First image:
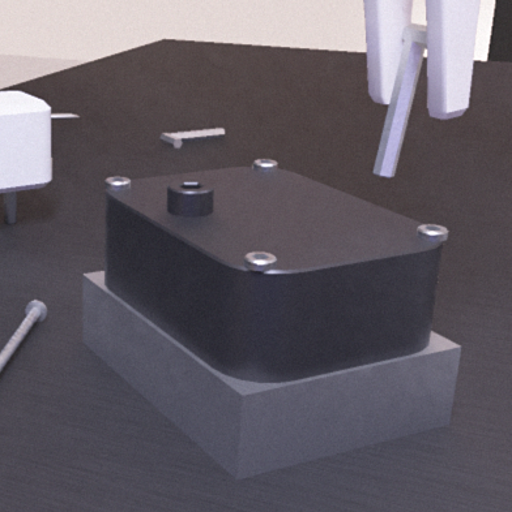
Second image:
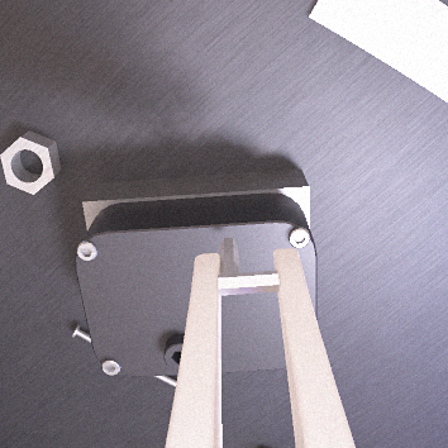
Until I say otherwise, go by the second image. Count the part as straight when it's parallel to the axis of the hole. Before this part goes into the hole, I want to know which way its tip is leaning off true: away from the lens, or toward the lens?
Away from the lens
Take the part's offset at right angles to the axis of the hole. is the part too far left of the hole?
no
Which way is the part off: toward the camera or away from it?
Toward the camera, 43.0 mm.
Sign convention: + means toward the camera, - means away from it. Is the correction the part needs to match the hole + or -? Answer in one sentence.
The correction is -.
